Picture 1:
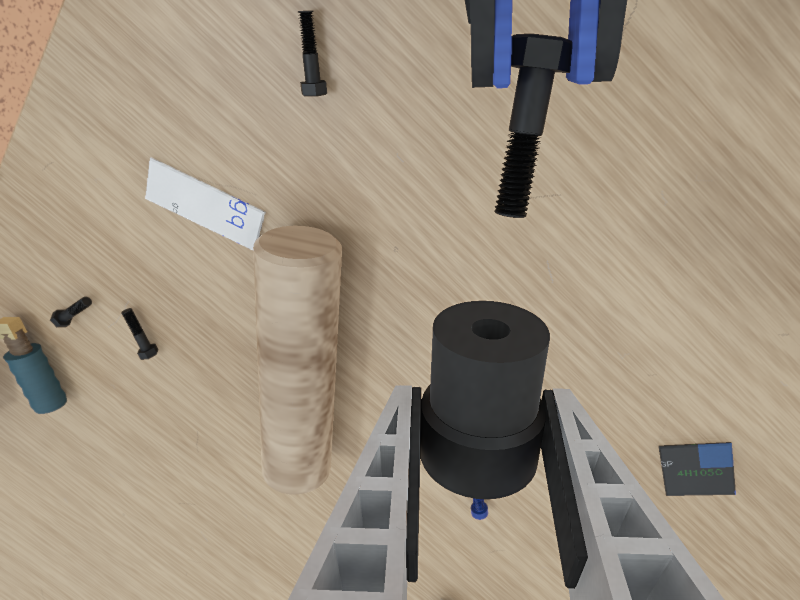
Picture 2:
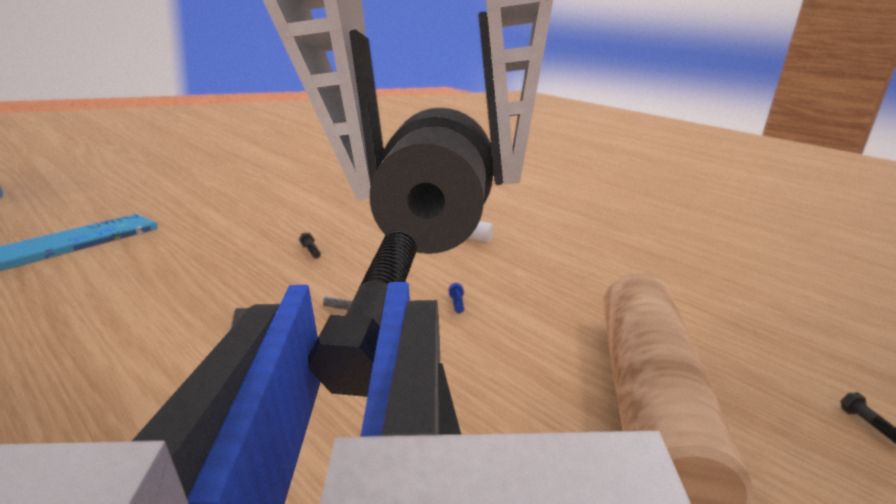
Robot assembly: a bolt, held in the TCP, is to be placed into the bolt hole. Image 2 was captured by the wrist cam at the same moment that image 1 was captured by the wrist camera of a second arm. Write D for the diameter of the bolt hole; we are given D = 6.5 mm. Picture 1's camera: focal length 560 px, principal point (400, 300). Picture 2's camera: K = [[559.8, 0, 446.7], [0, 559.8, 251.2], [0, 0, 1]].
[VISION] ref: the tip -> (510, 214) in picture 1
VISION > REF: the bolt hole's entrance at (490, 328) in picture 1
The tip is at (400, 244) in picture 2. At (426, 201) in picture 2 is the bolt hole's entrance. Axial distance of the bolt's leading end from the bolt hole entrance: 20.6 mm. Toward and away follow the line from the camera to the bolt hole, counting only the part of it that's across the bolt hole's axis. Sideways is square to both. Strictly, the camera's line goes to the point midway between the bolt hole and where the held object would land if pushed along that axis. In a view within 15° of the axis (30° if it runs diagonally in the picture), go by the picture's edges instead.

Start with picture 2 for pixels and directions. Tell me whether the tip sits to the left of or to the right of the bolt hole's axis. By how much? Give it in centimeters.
Left, 0.12 cm
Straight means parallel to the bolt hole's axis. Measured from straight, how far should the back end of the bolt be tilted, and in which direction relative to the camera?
10°, toward the camera
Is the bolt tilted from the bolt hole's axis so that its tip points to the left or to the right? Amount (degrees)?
Right, 1°
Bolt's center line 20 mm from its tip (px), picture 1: (537, 71)
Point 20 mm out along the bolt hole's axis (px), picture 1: (502, 216)
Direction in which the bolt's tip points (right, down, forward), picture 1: [-0.12, 0.93, 0.35]
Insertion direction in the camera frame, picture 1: [-0.01, 0.87, 0.49]
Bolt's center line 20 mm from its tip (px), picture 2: (356, 343)
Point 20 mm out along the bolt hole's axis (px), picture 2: (409, 246)
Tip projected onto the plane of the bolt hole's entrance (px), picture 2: (419, 198)
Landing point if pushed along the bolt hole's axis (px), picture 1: (497, 330)
